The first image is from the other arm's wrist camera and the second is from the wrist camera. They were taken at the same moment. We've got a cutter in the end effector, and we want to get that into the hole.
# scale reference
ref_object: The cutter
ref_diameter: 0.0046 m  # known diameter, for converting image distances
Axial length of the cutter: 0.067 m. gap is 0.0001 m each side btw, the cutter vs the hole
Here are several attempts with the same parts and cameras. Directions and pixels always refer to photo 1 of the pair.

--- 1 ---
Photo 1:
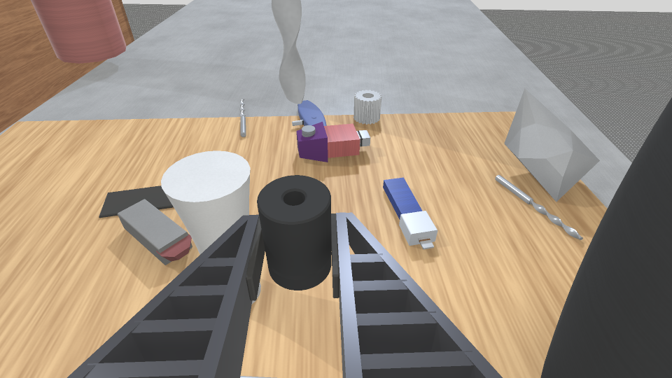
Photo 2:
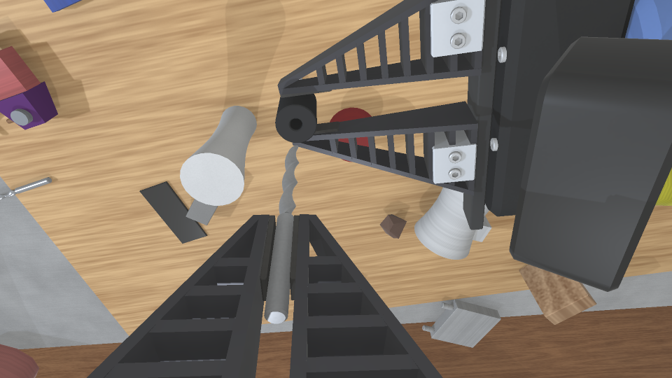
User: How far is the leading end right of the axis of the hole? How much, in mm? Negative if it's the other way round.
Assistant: 1
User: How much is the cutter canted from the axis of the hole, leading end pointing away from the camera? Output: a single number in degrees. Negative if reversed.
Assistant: 0
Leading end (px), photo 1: (293, 98)
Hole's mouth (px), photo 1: (294, 196)
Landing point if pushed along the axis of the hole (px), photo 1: (301, 197)

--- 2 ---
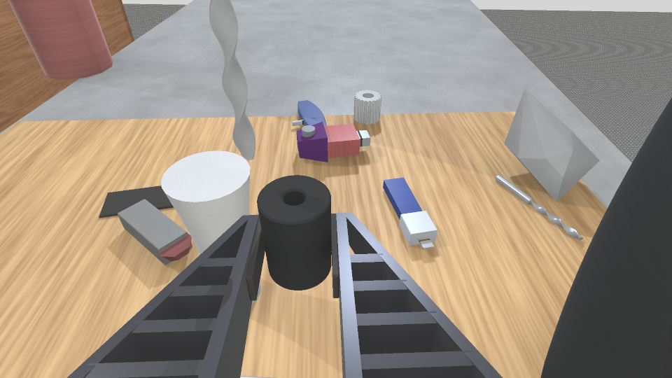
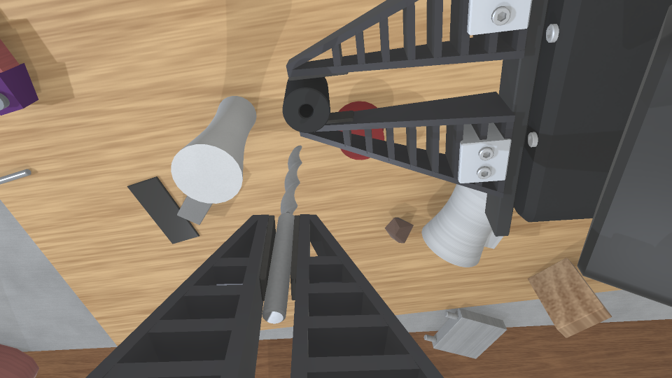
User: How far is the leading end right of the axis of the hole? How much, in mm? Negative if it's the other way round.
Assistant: -9
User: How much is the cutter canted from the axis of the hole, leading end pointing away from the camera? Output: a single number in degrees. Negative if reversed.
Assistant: -2
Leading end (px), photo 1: (247, 155)
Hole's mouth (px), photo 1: (294, 196)
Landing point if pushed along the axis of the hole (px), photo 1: (252, 183)
